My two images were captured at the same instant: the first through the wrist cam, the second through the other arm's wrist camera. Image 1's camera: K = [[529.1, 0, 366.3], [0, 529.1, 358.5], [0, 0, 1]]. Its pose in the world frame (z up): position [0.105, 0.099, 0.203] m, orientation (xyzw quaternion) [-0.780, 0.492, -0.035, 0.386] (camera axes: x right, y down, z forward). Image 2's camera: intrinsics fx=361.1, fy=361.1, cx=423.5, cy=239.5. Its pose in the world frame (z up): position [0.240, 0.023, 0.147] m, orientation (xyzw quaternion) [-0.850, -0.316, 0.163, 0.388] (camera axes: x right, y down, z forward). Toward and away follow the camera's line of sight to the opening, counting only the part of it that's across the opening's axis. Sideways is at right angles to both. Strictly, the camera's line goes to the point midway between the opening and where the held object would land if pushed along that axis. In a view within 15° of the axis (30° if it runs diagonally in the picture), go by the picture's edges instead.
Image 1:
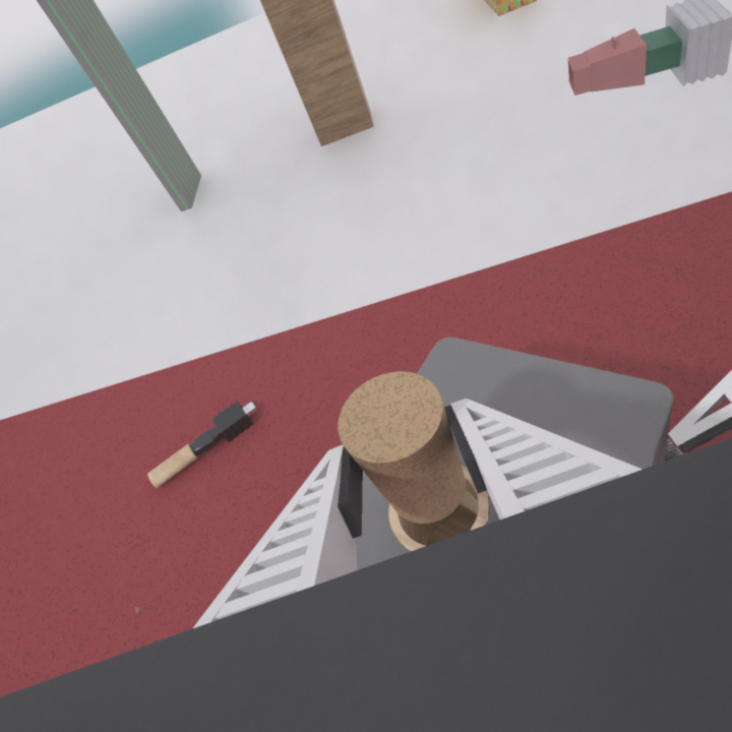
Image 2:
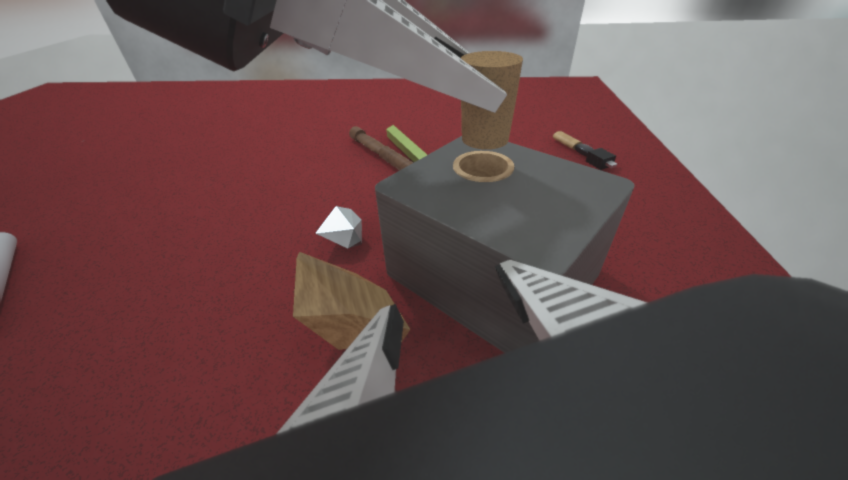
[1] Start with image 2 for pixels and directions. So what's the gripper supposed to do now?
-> It's lined up and straight, so guide it straight in.
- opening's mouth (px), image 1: (437, 506)
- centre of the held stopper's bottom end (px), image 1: (426, 485)
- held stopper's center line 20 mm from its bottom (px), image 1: (406, 448)
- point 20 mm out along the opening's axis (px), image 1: (420, 473)
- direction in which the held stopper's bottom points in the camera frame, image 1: [0.32, 0.64, 0.70]
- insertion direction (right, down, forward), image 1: [0.32, 0.64, 0.70]
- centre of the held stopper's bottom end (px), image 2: (485, 139)
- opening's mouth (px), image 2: (483, 164)
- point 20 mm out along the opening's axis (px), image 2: (486, 125)
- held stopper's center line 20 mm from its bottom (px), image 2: (488, 96)
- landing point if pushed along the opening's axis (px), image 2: (482, 164)
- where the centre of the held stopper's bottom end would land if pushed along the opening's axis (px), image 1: (437, 507)
